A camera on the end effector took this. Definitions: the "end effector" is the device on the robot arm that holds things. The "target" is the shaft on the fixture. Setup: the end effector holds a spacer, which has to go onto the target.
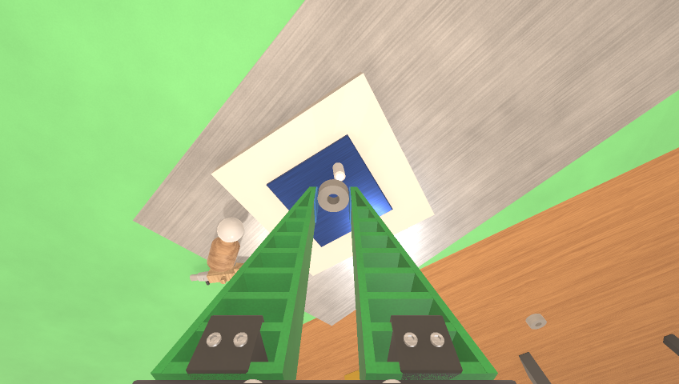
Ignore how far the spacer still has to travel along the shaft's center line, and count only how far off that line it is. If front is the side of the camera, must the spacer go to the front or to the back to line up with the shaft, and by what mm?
To the front, 10.4 mm.

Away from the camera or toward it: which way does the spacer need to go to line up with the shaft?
toward

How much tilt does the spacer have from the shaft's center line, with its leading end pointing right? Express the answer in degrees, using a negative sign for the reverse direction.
5

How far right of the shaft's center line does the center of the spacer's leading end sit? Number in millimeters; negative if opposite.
-6.0

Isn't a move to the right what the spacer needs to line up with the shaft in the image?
Yes

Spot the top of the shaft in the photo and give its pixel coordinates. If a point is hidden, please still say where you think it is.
(339, 177)

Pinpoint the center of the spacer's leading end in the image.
(333, 192)

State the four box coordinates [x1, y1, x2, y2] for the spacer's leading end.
[318, 179, 348, 204]

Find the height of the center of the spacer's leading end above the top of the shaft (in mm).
1.3 mm

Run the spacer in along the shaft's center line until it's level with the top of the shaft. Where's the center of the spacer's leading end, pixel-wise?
(333, 191)

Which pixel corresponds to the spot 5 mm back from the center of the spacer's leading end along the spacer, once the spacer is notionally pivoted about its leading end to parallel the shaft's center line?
(334, 196)
